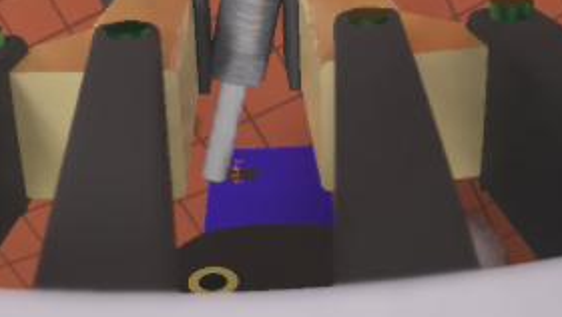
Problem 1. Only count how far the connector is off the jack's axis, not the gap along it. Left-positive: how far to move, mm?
1.1 mm
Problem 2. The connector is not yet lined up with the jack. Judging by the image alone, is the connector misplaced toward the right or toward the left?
Toward the right
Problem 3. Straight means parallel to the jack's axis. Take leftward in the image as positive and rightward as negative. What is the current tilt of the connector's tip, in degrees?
13°
